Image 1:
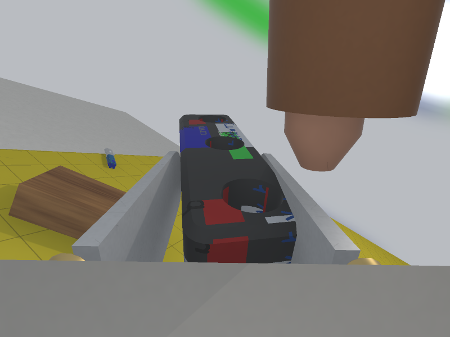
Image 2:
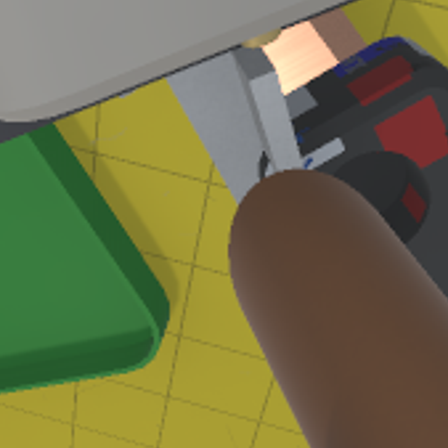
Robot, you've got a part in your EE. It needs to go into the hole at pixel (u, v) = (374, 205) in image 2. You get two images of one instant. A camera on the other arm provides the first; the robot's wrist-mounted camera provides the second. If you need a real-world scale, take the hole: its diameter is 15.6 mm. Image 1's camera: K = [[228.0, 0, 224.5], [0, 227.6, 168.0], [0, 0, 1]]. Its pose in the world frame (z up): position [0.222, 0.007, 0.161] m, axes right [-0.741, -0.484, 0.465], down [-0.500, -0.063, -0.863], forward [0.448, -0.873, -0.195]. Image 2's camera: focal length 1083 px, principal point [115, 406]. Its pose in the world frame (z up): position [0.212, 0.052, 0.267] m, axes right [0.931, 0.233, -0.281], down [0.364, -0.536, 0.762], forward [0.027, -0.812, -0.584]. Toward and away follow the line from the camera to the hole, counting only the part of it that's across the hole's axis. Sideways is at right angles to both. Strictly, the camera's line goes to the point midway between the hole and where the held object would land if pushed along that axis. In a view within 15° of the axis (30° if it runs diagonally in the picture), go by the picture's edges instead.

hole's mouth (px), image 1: [251, 193]
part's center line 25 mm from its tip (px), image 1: [331, 32]
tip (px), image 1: [316, 165]
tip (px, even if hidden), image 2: [293, 238]
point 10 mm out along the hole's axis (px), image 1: [255, 157]
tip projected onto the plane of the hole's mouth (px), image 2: [278, 208]

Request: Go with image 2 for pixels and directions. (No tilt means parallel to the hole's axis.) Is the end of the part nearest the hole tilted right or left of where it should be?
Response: left

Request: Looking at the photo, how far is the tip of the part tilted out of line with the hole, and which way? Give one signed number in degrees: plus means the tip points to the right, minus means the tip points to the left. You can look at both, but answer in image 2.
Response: -3°
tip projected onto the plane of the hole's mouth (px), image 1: [306, 206]

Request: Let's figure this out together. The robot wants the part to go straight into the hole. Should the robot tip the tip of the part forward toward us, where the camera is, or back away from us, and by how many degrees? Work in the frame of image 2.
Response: Back away from us, 8 degrees.

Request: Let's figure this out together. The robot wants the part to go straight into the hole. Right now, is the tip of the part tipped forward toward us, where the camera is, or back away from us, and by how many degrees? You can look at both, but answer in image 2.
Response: Forward toward us, 8 degrees.
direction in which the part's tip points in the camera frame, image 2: [-0.16, -0.59, 0.79]
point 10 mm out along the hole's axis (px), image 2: [393, 233]
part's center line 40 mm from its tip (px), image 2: [409, 422]
